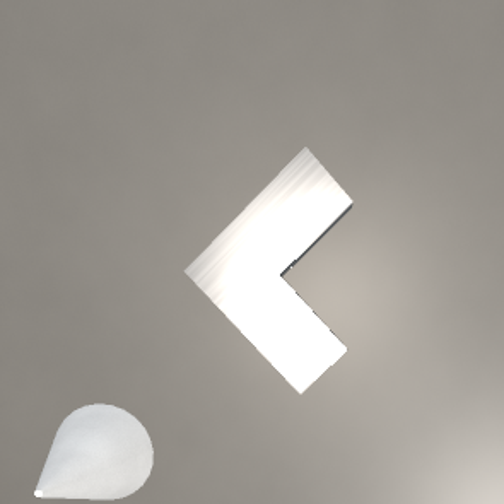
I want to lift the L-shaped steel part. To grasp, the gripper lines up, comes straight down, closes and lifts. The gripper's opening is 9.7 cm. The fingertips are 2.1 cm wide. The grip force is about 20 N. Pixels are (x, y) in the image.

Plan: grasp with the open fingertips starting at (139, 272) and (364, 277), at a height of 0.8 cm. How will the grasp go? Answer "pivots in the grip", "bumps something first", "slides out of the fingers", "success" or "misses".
success
